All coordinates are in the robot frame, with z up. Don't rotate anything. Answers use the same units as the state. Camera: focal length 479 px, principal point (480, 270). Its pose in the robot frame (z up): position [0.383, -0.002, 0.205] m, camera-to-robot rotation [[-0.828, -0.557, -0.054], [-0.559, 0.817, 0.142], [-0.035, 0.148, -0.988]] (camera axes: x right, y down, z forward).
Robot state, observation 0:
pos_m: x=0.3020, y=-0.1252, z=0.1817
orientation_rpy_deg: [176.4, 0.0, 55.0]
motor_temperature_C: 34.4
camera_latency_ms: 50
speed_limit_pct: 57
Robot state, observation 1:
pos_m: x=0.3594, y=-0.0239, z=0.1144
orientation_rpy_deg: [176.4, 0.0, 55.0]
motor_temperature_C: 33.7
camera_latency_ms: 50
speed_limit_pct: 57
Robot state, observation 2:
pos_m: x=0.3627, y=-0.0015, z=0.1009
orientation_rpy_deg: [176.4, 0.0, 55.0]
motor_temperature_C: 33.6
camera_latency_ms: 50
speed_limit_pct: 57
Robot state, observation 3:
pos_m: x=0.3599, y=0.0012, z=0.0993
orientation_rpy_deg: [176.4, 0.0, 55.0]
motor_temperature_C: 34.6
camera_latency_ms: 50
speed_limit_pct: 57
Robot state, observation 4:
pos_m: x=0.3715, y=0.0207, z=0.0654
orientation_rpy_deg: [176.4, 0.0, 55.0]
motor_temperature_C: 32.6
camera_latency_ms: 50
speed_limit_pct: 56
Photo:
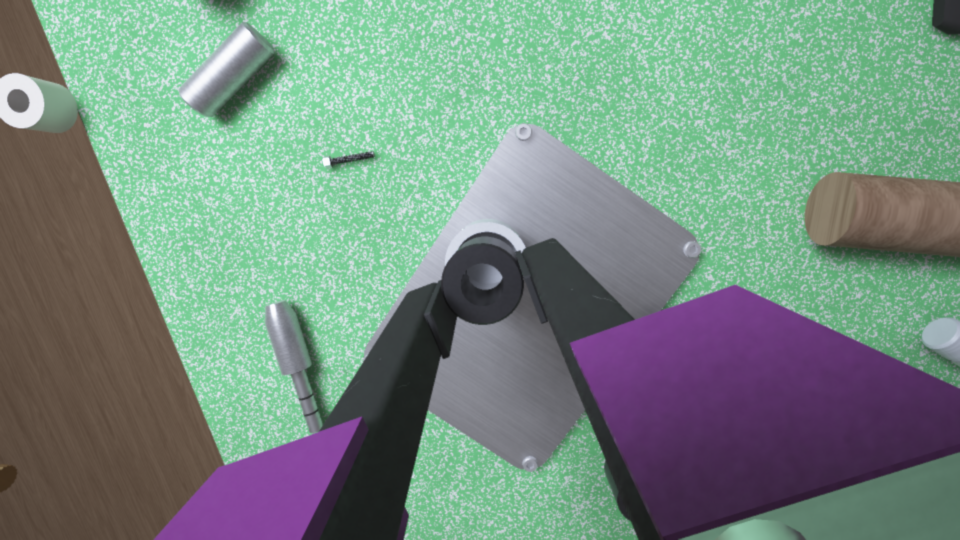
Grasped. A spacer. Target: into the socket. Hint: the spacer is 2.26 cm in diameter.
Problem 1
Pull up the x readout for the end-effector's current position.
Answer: 0.3715 m
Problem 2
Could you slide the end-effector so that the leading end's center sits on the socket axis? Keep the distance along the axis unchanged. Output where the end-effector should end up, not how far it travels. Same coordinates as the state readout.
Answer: x=0.3711, y=0.0211, z=0.0654
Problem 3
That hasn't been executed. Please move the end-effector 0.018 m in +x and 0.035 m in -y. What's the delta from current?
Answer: x=0.0180, y=-0.0350, z=0.0000
